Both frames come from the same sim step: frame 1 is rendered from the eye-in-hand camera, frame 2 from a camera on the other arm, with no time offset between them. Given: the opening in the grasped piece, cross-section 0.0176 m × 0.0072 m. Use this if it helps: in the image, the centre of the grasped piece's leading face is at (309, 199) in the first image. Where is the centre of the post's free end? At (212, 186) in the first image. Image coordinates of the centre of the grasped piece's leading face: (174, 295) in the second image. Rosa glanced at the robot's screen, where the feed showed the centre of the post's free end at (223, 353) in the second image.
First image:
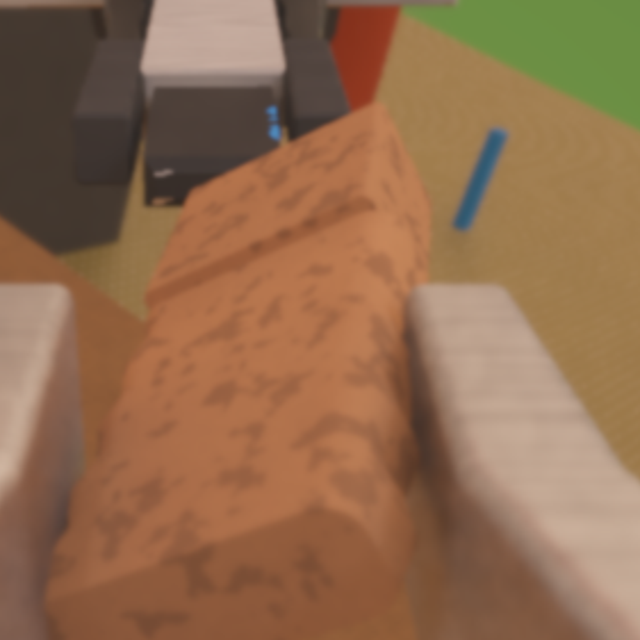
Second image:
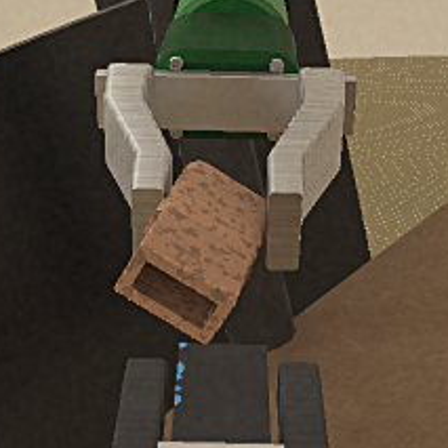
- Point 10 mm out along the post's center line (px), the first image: (211, 215)
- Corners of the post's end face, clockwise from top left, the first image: (155, 173), (269, 173), (268, 198), (155, 199)
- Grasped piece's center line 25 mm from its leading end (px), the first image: (281, 308)
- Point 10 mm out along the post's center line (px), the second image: (223, 327)
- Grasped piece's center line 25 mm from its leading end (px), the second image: (197, 250)
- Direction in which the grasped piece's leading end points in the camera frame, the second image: [-0.18, 0.44, -0.88]
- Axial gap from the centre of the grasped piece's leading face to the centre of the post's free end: 15.9 mm
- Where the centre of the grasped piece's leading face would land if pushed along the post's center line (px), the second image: (169, 334)
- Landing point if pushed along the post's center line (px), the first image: (300, 153)

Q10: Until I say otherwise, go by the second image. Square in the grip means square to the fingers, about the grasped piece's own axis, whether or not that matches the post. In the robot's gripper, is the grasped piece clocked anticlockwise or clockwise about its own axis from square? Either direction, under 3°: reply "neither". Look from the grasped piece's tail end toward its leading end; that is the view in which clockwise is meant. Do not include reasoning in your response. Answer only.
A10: Anticlockwise

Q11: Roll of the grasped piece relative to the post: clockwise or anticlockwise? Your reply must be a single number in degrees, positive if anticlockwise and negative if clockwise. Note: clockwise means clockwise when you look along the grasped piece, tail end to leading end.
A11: +29

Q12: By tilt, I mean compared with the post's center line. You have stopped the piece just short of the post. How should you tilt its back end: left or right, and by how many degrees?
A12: Left, 9°

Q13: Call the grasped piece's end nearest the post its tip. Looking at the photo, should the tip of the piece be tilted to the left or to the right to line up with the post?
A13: To the right.

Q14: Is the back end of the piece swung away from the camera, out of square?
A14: Yes

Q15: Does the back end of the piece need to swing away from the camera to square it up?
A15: No

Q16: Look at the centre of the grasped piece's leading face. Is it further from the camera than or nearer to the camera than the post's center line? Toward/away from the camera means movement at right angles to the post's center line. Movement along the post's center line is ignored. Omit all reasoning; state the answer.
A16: Nearer
